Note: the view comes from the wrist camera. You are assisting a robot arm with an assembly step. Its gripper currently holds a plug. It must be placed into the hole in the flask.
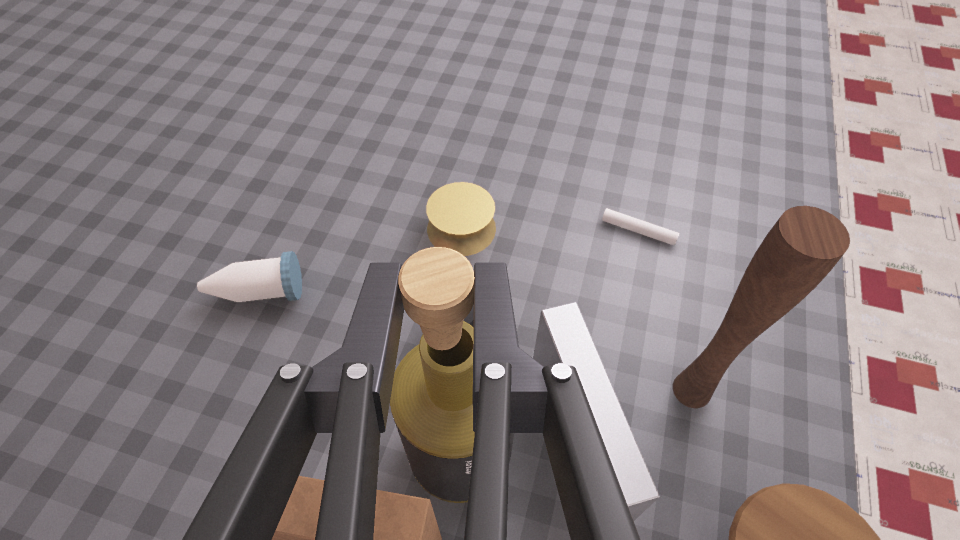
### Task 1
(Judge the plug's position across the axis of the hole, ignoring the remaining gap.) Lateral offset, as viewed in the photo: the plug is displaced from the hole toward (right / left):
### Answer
Left
